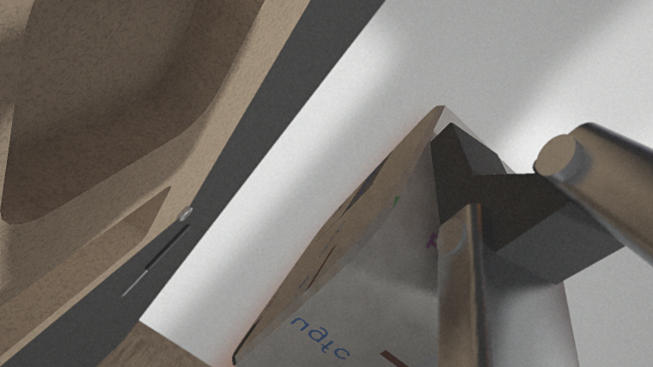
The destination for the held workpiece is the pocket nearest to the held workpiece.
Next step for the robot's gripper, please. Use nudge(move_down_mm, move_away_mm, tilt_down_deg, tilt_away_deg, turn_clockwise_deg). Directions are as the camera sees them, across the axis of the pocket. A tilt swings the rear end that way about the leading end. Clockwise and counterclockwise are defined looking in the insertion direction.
nudge(-1.0, 1.2, 0, 0, 0)

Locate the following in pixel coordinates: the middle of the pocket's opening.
(160, 73)

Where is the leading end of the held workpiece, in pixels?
(339, 224)

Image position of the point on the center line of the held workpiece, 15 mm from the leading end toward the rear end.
(396, 270)

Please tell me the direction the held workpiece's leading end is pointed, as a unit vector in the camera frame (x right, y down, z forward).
[-0.74, -0.63, -0.24]

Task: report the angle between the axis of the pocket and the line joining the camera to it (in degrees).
69 degrees

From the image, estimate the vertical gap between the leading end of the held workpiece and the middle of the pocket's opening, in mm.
41.1 mm

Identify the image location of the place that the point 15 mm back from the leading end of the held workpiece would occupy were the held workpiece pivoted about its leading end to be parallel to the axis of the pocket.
(396, 270)

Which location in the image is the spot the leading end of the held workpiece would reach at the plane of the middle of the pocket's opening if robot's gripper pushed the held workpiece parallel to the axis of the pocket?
(154, 75)

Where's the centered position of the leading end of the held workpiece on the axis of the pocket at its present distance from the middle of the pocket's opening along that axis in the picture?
(341, 220)

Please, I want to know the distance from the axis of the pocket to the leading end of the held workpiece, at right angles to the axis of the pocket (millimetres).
1.6 mm
